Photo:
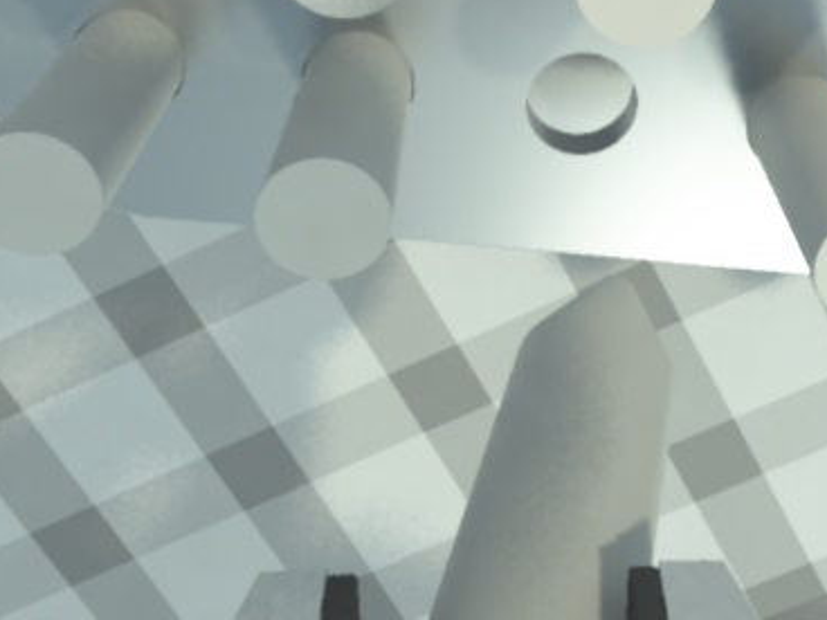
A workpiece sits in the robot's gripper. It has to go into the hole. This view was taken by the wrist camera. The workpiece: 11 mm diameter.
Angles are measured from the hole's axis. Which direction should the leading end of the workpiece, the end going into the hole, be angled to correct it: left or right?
left
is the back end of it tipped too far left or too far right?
left
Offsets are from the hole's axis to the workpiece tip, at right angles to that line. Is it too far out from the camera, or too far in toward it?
Too far in toward the camera, 1 mm.
